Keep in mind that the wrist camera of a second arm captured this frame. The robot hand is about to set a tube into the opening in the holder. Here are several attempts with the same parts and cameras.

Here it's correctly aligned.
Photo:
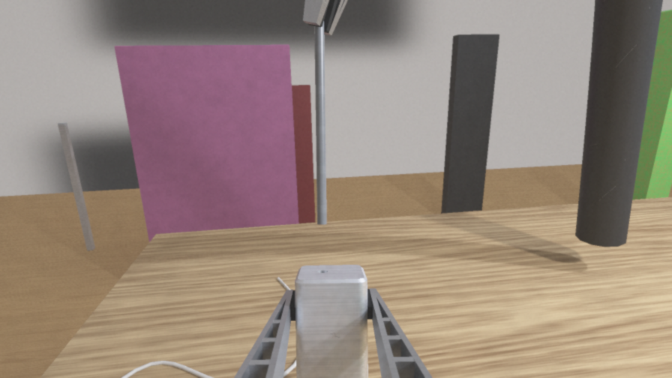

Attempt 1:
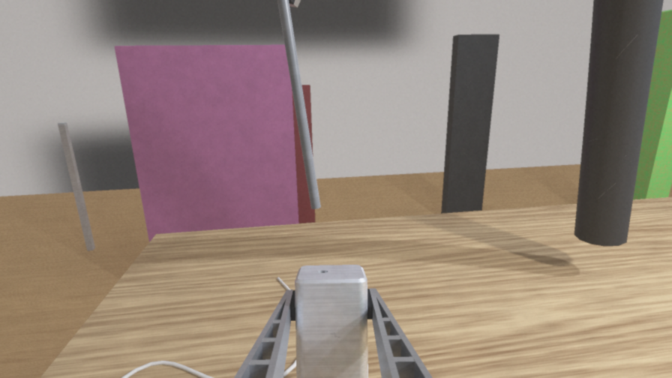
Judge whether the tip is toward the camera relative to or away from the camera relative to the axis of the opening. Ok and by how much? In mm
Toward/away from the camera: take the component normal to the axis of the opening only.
1.4 mm away
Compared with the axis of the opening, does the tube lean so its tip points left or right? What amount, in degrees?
8° right
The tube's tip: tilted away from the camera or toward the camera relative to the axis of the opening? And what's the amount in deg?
12° away
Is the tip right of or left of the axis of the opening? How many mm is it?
2.5 mm left
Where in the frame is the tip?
(316, 207)
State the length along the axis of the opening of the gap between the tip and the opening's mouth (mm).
28.6

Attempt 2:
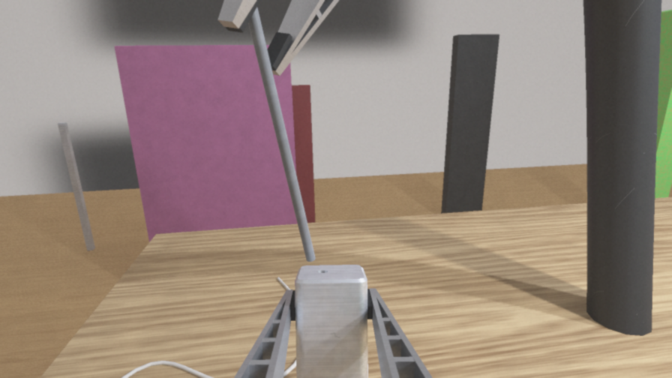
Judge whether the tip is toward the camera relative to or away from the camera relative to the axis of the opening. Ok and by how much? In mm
3.0 mm away
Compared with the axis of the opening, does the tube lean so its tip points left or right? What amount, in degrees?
10° right
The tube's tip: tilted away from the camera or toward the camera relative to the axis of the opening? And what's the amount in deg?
22° away
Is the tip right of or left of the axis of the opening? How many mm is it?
5.2 mm left
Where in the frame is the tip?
(310, 259)
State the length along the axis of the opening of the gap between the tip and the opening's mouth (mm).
5.2

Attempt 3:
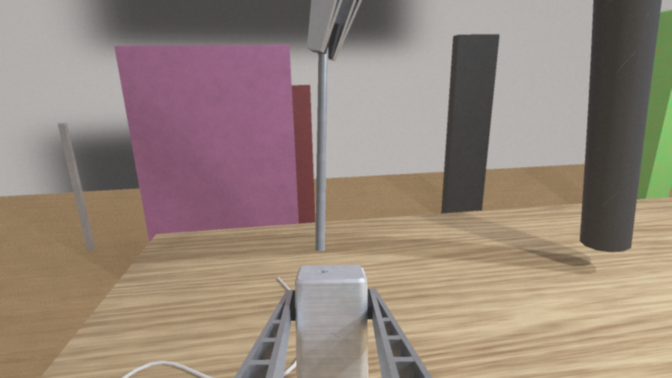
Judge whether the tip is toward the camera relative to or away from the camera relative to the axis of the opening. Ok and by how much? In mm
0.7 mm away
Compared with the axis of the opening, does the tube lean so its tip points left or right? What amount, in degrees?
2° left
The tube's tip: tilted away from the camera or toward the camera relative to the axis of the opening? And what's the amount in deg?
1° away
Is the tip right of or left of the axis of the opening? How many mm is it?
1.1 mm left
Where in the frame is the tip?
(319, 250)
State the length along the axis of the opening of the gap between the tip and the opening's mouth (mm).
9.6

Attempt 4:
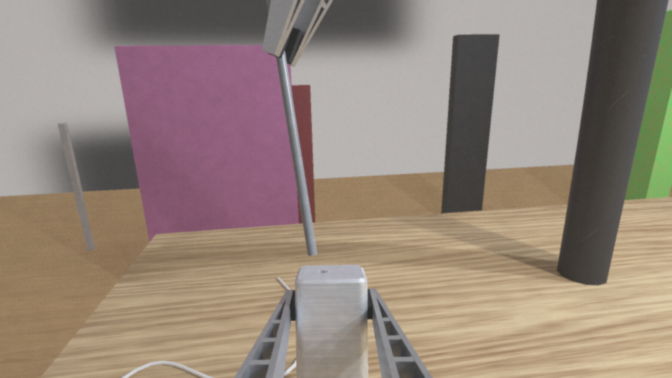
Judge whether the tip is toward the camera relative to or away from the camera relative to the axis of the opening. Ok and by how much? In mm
1.0 mm toward
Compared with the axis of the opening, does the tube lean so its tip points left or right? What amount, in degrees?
8° right
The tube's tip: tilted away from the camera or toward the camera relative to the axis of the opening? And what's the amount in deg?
1° away
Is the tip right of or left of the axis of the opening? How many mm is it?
4.4 mm left
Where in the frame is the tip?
(312, 254)
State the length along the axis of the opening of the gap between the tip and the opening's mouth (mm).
8.0

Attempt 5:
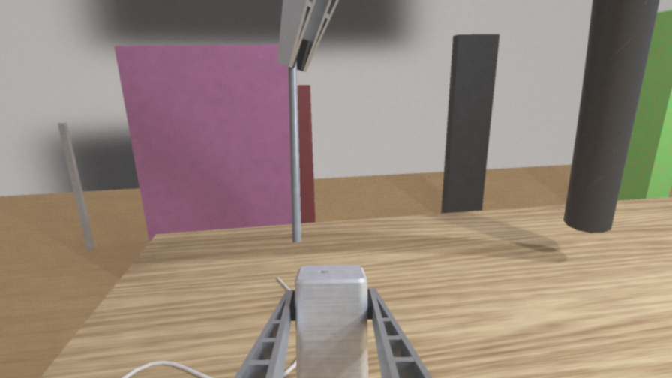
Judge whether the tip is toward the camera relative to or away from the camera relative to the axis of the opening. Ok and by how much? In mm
11.2 mm away
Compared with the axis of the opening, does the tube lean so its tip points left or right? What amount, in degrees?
1° right
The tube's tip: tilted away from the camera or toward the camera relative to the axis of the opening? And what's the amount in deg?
7° toward
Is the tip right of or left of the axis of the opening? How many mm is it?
11.6 mm left
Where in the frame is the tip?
(296, 241)
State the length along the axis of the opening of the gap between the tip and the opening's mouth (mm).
11.7
